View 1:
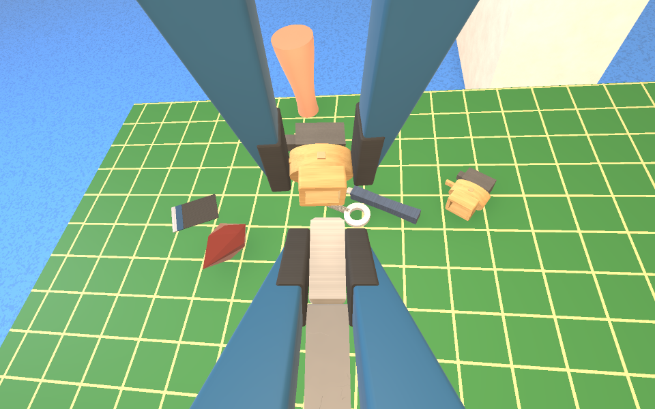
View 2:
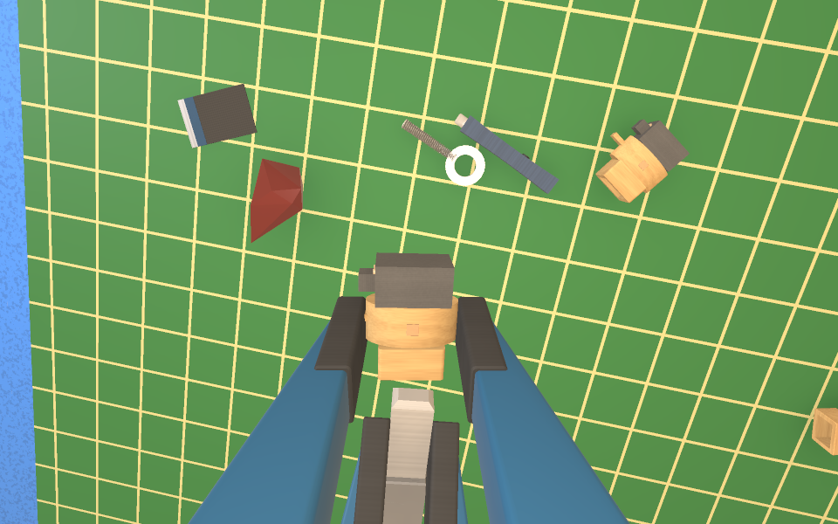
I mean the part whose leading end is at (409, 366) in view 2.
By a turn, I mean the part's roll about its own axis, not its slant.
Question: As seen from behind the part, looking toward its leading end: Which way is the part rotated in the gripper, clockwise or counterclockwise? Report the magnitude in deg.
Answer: counterclockwise, 3°
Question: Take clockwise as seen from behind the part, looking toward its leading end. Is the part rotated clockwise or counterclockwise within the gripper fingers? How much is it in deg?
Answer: counterclockwise, 3°
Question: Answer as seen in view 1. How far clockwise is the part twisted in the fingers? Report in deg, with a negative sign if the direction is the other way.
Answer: 3
